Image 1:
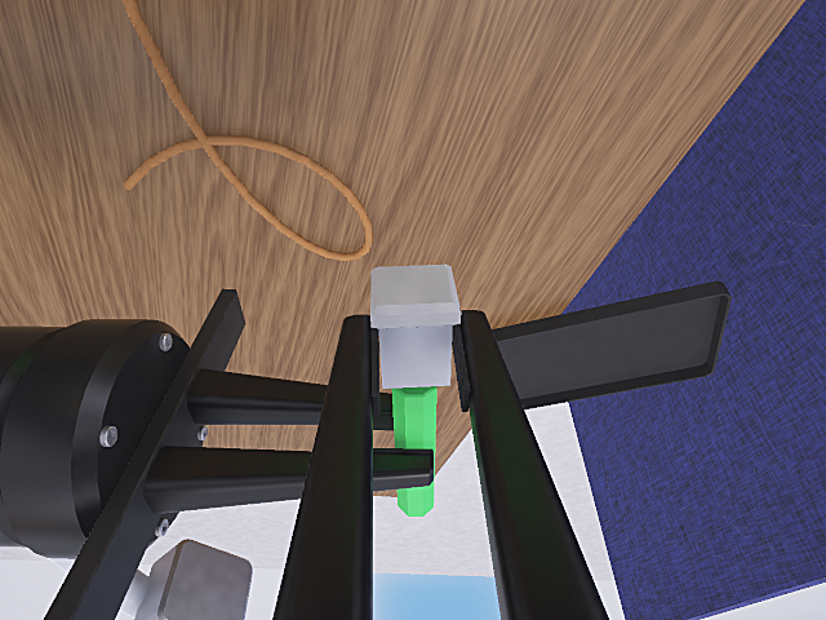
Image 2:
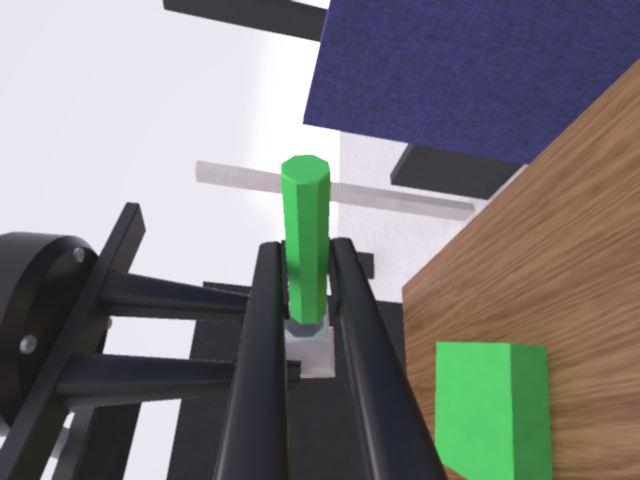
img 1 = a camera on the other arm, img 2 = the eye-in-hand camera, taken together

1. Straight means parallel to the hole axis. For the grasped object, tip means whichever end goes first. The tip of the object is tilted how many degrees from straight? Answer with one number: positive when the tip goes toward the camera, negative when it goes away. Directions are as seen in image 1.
+3°
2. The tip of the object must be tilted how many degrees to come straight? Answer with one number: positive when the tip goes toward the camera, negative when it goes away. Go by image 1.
-3°
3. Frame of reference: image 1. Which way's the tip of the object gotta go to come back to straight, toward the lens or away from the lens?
Away
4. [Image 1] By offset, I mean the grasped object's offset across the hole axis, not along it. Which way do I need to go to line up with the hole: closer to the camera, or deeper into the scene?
Closer to the camera.
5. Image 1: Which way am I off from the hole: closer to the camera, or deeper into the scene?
Deeper into the scene.
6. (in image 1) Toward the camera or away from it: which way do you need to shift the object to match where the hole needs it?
Toward
